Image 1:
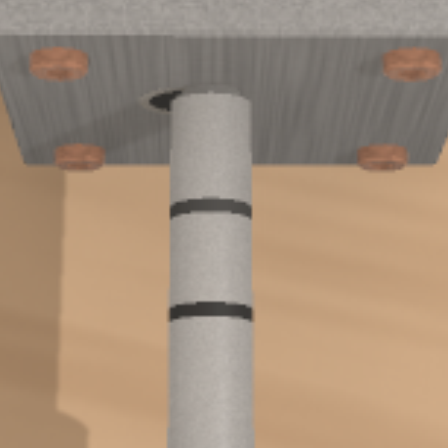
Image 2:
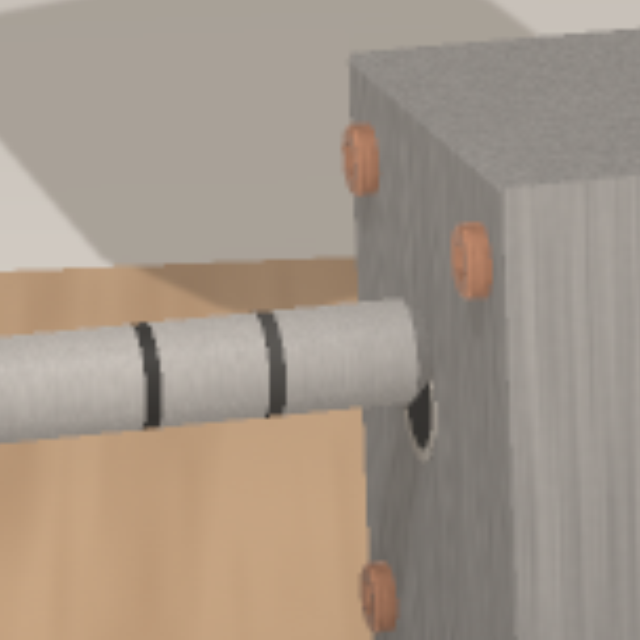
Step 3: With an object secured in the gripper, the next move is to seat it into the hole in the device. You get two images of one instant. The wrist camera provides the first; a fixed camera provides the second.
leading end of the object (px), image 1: (210, 92)
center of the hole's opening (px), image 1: (190, 101)
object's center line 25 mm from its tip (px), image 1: (210, 431)
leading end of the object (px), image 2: (420, 349)
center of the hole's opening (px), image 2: (418, 394)
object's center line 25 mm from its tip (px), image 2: (10, 389)
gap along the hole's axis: 0.2 mm
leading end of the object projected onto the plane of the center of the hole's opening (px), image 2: (422, 348)
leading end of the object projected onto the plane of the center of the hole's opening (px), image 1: (210, 90)
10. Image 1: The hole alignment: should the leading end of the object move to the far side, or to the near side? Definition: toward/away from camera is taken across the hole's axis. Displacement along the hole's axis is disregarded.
far side
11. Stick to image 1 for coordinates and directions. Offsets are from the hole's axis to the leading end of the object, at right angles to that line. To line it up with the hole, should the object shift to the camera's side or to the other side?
the other side
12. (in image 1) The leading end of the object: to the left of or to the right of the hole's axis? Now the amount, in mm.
right, 1.6 mm
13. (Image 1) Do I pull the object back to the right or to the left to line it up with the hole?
left
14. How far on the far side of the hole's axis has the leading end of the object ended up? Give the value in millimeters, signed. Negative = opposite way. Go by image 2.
-2.5
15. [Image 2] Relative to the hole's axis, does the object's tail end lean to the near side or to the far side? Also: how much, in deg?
0°
